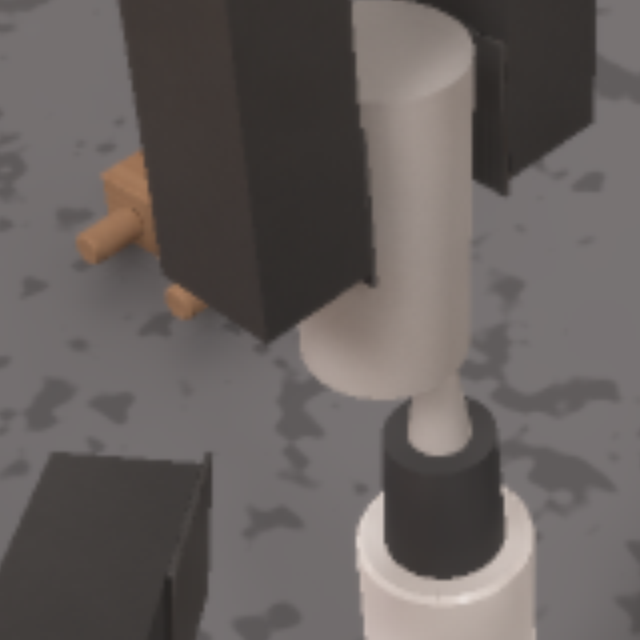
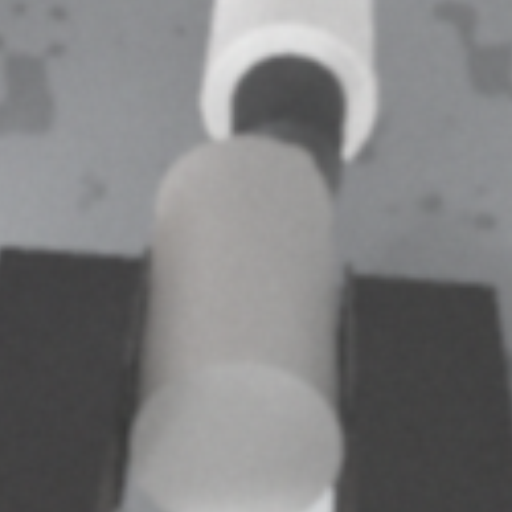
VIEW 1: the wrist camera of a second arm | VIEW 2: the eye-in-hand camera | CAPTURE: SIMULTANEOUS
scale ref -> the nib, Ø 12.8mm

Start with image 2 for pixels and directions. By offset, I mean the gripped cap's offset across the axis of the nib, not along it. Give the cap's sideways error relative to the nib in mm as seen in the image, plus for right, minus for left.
-4 mm

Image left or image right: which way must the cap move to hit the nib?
Image right

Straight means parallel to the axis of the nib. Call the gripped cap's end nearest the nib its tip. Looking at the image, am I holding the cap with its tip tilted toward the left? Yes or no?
Yes

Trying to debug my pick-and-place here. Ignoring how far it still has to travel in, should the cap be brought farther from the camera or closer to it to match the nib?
Farther

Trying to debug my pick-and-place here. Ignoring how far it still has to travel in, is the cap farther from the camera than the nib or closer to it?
Closer
